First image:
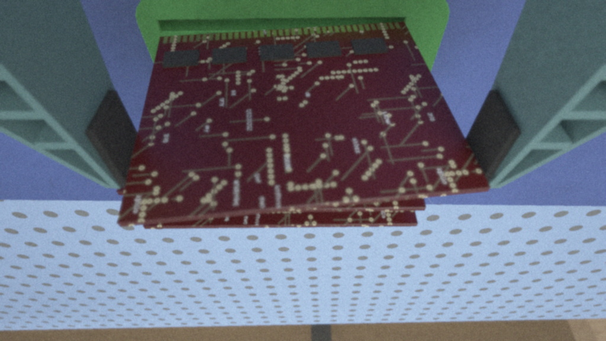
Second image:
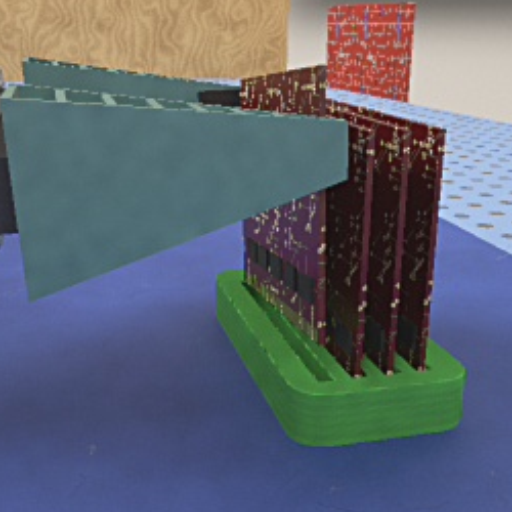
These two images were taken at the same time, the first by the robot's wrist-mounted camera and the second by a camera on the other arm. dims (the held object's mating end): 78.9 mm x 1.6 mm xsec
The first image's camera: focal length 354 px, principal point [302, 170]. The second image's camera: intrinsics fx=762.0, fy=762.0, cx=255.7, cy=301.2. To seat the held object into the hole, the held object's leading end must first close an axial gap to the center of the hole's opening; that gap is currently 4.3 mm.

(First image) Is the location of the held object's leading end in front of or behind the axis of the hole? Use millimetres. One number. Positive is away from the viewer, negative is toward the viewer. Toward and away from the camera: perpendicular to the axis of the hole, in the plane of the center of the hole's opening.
-0.6

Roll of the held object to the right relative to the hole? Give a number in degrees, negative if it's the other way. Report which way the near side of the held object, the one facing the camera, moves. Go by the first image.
1
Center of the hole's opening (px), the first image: [281, 24]
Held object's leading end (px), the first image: [285, 30]
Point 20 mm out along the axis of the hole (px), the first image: [279, 61]
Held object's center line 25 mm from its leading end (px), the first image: [292, 80]
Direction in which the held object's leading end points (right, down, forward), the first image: [-0.11, -0.79, 0.60]
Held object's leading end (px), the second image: [277, 307]
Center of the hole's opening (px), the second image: [280, 322]
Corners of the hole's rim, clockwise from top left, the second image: [240, 280], [251, 280], [334, 379], [319, 381]
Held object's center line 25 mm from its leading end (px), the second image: [276, 223]
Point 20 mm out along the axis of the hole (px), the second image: [281, 257]
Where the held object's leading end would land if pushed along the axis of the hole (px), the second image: [277, 321]
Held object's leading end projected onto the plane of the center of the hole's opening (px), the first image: [285, 23]
